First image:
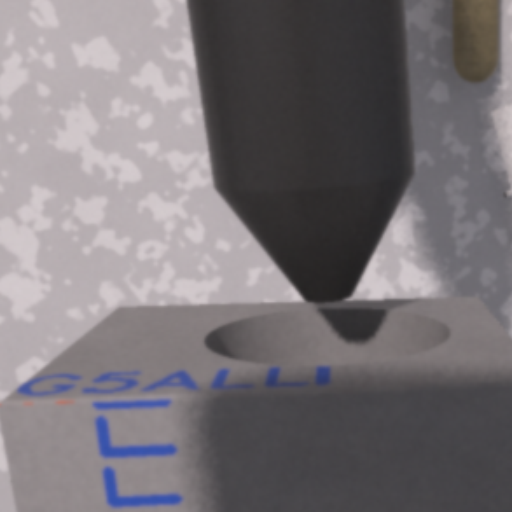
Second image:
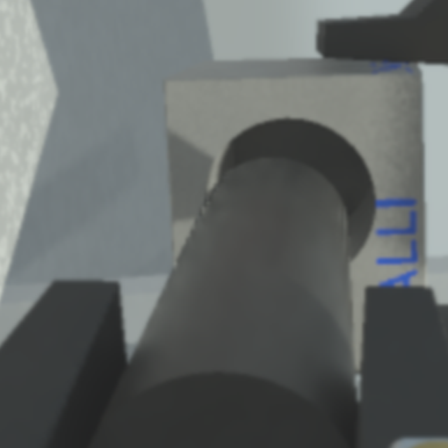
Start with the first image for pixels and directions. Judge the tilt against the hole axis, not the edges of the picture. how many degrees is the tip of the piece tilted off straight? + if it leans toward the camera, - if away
-2°
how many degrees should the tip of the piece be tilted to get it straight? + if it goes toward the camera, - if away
+2°
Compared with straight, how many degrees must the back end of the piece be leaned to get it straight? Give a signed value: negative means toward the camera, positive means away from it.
+2°
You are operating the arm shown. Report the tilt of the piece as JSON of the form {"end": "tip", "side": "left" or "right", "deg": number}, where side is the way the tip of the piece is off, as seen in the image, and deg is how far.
{"end": "tip", "side": "right", "deg": 3}
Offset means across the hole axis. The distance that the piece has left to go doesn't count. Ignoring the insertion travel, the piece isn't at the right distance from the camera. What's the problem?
It's too far from the camera.
